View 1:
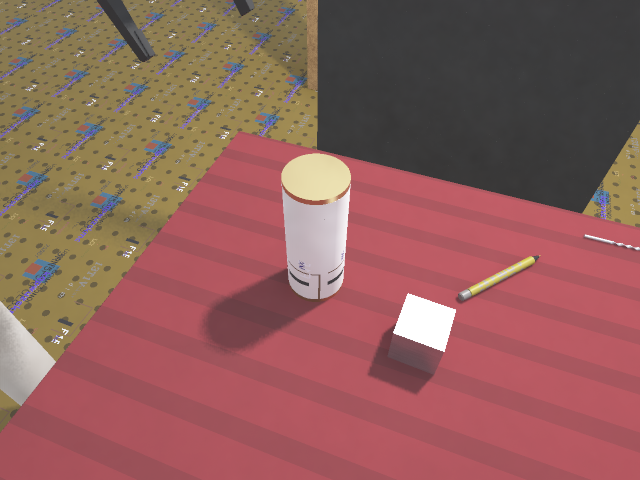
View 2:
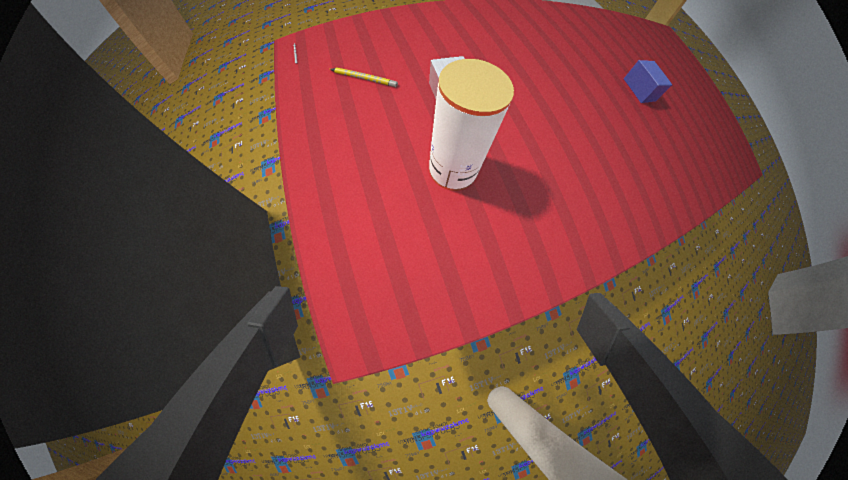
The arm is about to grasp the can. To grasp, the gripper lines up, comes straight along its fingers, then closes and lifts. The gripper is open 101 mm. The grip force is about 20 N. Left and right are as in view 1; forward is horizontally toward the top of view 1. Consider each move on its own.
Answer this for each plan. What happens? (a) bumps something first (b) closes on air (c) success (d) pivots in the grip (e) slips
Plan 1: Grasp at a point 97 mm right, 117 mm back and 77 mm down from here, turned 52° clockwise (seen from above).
c
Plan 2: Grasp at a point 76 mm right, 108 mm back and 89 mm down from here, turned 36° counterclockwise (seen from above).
e
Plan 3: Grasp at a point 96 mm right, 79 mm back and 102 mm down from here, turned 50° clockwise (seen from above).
b
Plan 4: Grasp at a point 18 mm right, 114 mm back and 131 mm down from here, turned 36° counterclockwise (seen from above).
b
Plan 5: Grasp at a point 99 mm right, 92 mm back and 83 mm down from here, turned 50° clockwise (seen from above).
e
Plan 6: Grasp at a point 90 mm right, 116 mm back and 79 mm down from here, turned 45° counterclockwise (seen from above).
c
